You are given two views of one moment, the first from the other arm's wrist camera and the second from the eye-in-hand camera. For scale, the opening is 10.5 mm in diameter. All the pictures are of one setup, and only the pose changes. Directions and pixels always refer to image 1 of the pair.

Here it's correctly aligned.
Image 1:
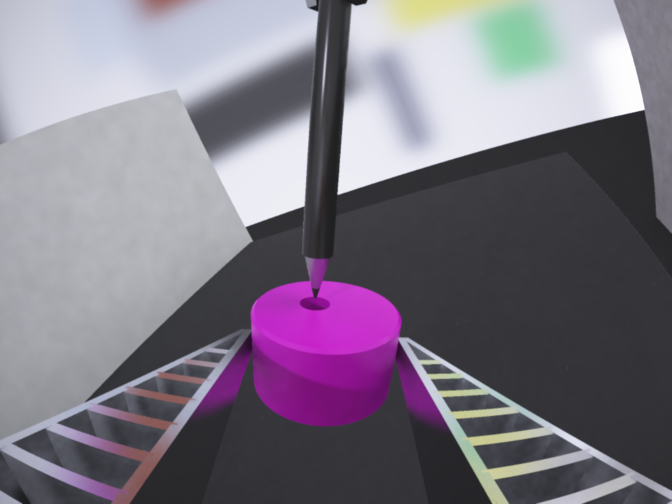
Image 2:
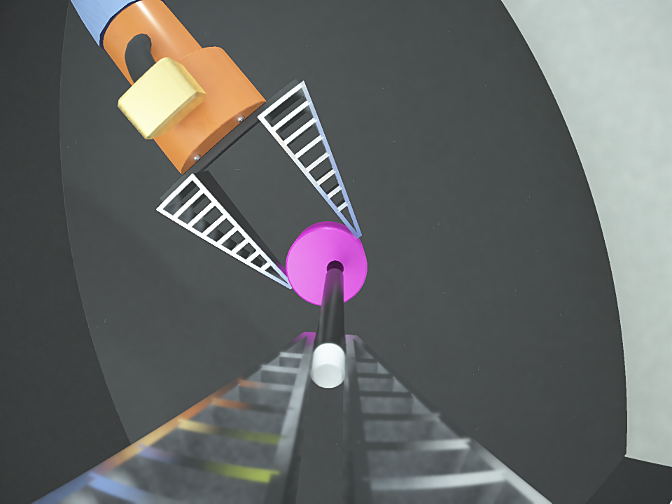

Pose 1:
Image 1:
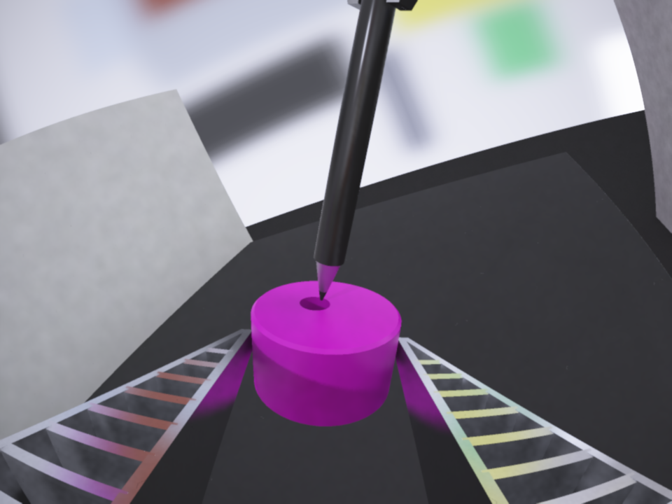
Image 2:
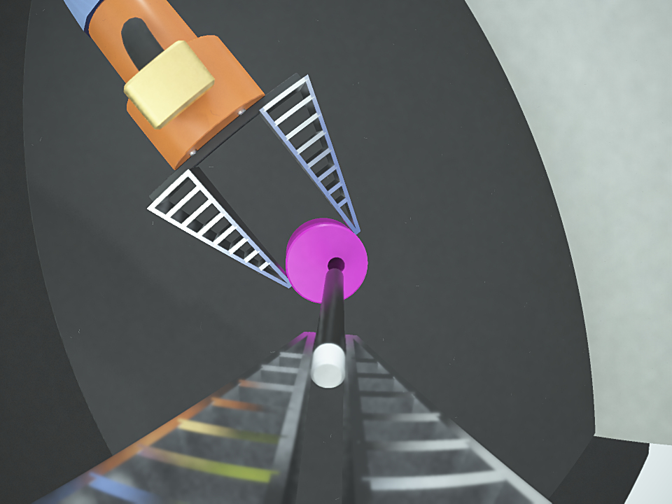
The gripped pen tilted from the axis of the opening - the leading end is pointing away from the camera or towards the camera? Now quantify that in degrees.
Away, 6 degrees

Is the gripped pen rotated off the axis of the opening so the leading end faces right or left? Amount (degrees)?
Left, 6 degrees

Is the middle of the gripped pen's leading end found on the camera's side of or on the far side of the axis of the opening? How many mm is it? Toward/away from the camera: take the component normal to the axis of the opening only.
Far side, 1.3 mm

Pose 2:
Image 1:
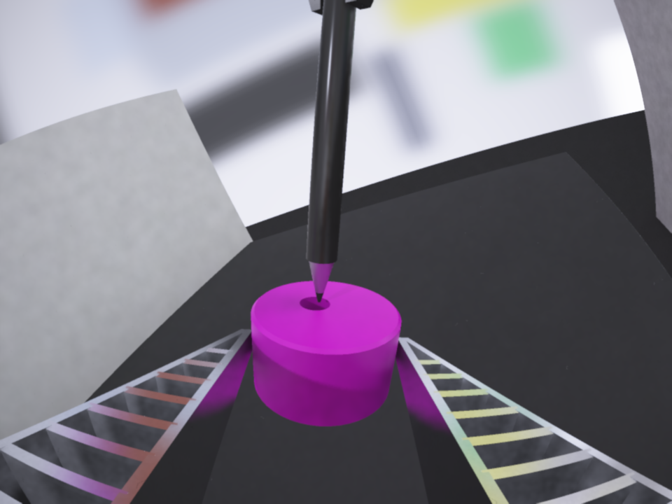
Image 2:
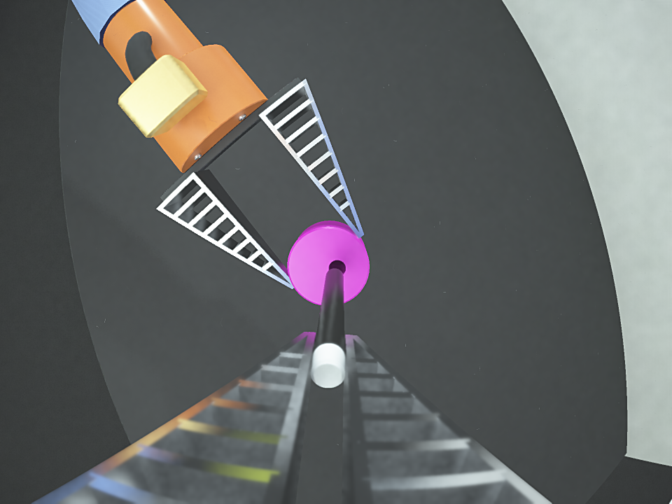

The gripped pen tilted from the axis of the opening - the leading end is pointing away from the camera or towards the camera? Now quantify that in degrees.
0 degrees

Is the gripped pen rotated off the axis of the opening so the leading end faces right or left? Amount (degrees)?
0 degrees

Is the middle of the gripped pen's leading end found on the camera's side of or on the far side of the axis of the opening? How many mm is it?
Camera's side, 0.3 mm
